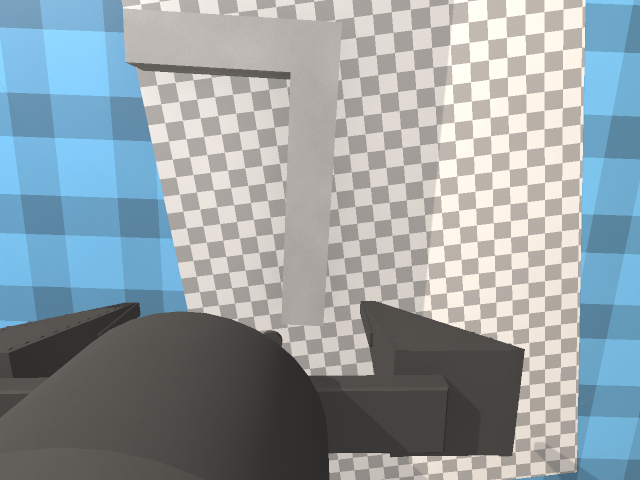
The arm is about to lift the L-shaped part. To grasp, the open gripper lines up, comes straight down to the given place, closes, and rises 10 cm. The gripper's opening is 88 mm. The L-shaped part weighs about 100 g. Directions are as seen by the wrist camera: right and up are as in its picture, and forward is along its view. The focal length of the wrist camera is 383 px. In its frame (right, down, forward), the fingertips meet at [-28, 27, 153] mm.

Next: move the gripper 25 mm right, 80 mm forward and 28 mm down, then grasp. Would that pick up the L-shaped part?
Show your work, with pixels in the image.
Open fingertips: [242, 331] and [386, 330]
Their height above the table: 6 mm
Way in: clear.
Between the pads: nothing. They close 7 mm to the side of it.
Answer: No.
